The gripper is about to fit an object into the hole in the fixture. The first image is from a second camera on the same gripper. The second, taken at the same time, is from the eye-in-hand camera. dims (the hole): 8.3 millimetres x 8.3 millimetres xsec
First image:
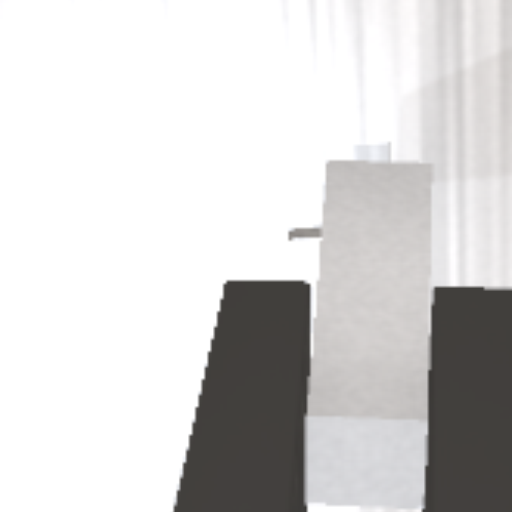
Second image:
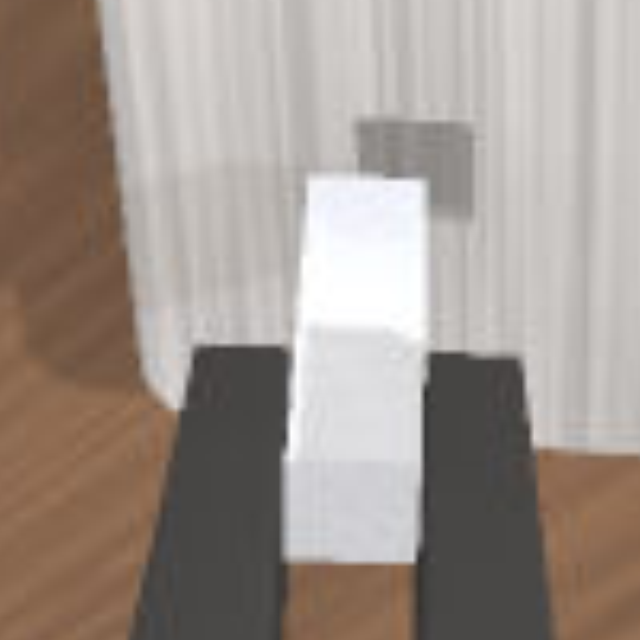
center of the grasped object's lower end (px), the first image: (378, 204)
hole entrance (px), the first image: (337, 192)
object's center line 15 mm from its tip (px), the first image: (372, 325)
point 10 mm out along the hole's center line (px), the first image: (348, 262)
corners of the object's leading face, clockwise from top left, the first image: (326, 159), (432, 163), (428, 247), (325, 243)
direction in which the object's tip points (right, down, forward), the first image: [0.10, -0.62, 0.78]
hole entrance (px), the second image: (414, 169)
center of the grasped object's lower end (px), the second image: (366, 225)
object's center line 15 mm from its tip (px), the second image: (359, 359)
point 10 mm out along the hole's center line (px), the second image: (394, 257)
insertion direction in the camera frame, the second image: [0.22, -0.65, 0.73]
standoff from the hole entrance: 5 mm
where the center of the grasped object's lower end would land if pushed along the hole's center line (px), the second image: (375, 185)
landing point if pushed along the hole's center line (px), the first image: (372, 172)
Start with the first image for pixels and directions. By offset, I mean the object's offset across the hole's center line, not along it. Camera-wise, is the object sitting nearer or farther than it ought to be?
nearer
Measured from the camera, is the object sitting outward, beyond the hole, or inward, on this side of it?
Inward
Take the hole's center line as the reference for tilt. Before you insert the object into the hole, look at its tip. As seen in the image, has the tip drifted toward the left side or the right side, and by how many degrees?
The right side, 7.4 degrees
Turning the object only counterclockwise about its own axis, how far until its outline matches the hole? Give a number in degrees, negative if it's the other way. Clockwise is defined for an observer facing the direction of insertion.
+3.1
